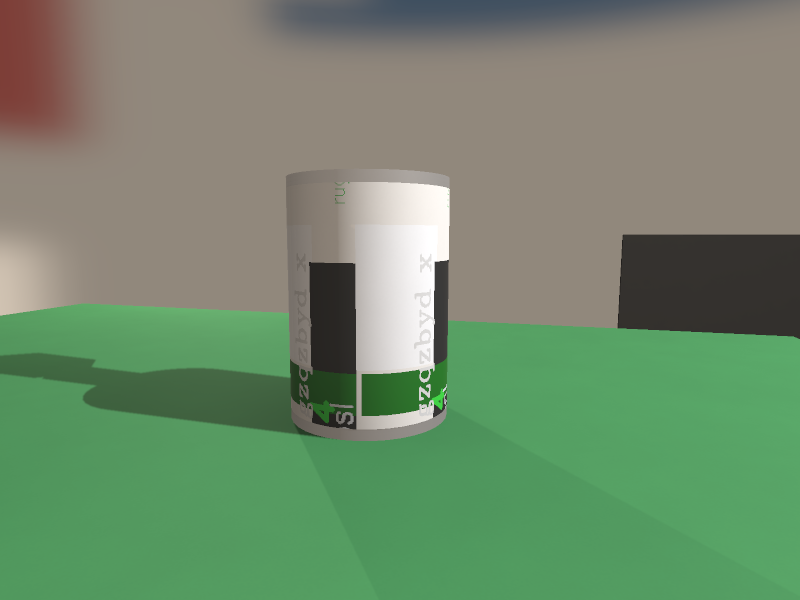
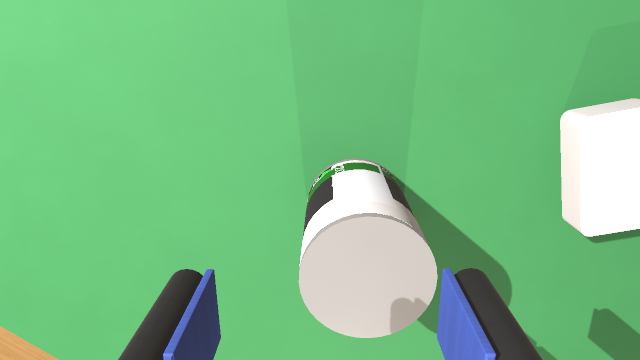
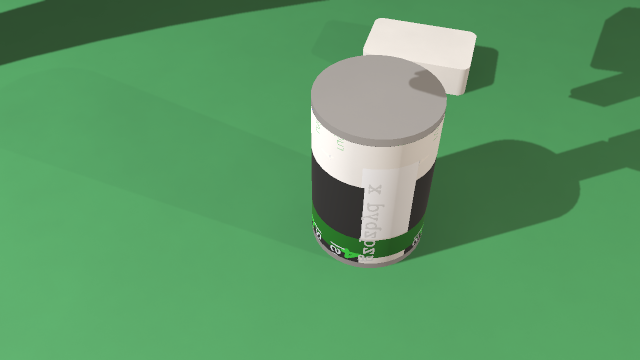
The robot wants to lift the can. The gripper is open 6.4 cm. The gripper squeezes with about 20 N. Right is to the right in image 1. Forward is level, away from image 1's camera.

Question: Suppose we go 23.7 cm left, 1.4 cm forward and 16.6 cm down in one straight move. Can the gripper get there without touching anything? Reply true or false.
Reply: true
